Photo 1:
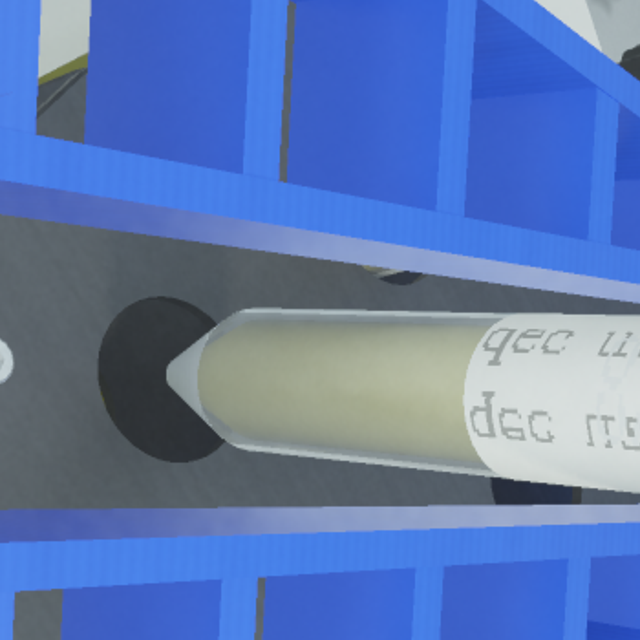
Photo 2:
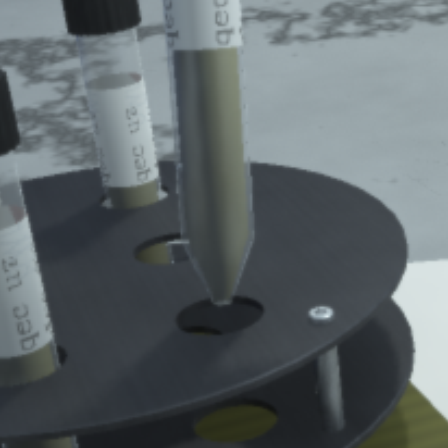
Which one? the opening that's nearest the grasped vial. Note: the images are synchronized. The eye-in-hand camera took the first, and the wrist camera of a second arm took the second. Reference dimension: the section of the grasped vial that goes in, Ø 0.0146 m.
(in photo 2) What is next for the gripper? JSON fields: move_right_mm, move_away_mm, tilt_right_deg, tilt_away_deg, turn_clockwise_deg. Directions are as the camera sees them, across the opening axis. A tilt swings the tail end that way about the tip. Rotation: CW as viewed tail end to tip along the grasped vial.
{"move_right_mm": -0.9, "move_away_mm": 0.4, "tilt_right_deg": -4, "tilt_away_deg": -10, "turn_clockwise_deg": 0}
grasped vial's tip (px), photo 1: [180, 374]
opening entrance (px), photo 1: [172, 379]
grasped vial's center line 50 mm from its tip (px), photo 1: [519, 396]
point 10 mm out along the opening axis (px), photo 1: [229, 364]
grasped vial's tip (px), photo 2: [222, 302]
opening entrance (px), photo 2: [219, 315]
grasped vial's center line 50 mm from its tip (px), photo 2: [204, 50]
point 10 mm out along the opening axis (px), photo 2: [213, 270]
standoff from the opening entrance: 3 mm
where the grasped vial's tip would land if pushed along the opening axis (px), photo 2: [224, 315]
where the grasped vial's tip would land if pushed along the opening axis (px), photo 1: [165, 378]
